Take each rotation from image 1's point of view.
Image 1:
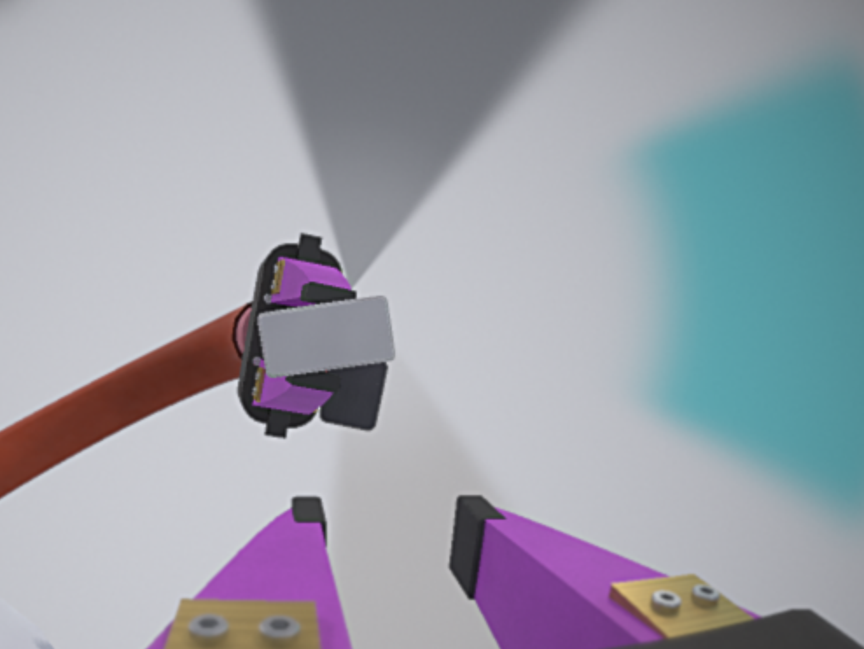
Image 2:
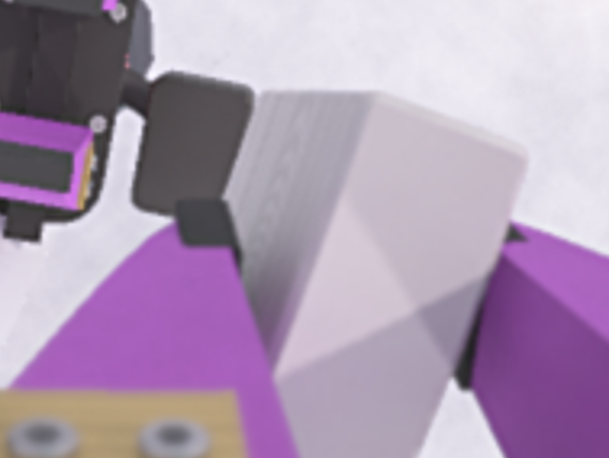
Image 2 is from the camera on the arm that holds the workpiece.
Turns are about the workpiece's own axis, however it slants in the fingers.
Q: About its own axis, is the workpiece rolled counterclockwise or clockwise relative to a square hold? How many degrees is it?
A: Counterclockwise, 19°
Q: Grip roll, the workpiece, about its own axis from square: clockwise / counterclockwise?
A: Counterclockwise
